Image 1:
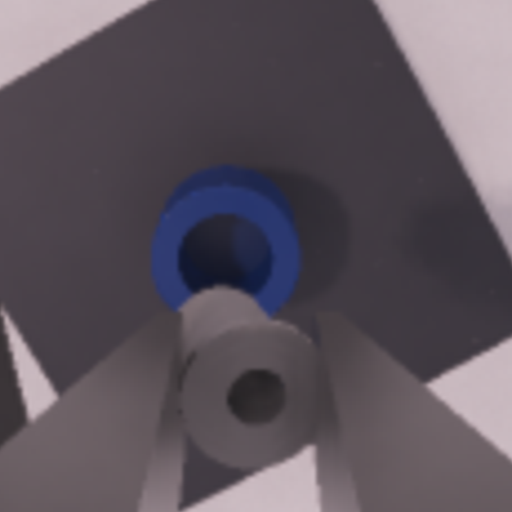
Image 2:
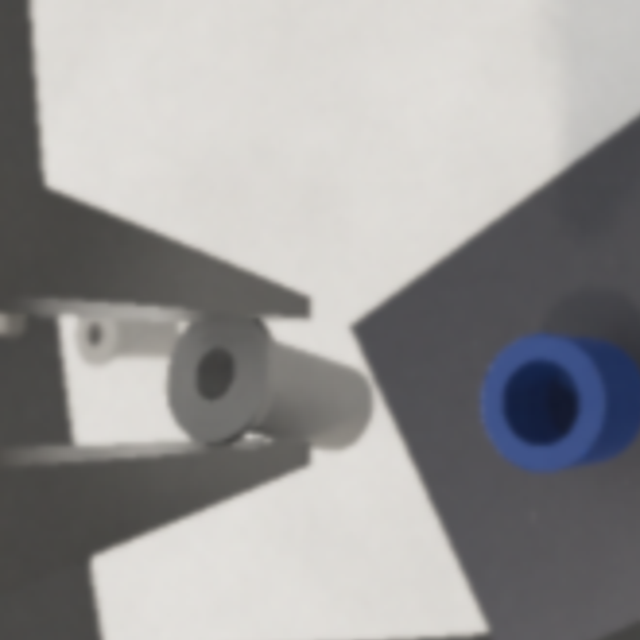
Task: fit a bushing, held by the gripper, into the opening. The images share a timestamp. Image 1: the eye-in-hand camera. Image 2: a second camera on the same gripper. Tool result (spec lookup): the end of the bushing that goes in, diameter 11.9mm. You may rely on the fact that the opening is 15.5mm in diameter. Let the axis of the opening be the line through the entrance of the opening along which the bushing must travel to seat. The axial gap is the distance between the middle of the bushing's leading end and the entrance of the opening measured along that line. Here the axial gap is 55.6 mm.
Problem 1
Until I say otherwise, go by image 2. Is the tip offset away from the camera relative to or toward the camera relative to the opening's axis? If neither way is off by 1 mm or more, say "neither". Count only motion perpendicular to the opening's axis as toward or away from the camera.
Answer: Away

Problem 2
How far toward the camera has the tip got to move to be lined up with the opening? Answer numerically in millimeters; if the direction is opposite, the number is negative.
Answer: +3.2

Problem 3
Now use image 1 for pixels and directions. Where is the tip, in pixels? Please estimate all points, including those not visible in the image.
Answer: (219, 335)

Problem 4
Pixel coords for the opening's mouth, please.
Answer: (225, 260)

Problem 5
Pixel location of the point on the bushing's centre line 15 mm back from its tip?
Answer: (241, 372)

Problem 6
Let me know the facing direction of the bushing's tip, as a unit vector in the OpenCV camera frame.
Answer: [-0.18, -0.24, 0.95]

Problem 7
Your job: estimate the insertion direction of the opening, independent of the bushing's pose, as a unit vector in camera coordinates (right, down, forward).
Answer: [0.00, -0.24, 0.97]

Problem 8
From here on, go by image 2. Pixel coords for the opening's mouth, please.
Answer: (540, 403)

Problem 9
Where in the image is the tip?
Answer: (336, 408)

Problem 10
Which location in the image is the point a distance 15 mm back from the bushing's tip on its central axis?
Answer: (264, 387)

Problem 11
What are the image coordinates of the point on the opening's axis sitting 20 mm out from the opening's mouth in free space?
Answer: (486, 405)

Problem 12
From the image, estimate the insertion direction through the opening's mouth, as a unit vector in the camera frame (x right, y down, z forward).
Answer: [0.61, 0.00, 0.79]

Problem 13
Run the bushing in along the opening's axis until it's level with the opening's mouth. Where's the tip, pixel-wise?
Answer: (523, 401)

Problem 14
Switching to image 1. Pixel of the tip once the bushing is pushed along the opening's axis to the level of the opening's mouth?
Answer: (227, 240)

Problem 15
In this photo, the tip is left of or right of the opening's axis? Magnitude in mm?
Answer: Right, 0.3 mm
